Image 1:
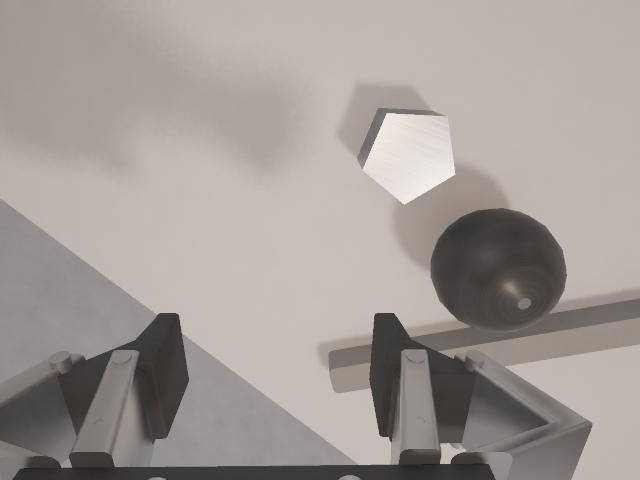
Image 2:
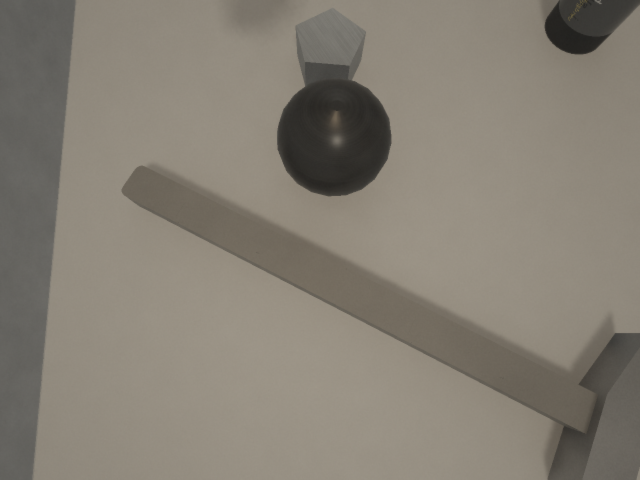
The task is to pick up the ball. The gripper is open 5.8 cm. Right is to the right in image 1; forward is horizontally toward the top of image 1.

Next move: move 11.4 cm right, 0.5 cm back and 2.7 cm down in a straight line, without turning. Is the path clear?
Yes
